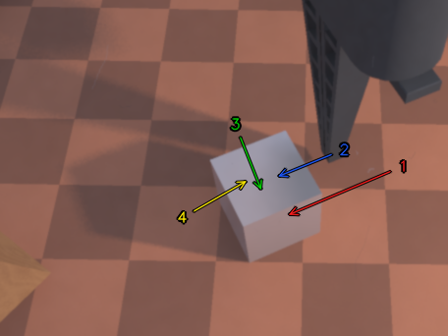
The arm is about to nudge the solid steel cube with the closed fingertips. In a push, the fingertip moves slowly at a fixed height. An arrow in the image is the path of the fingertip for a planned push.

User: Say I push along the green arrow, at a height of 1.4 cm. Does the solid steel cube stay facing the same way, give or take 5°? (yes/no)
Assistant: yes
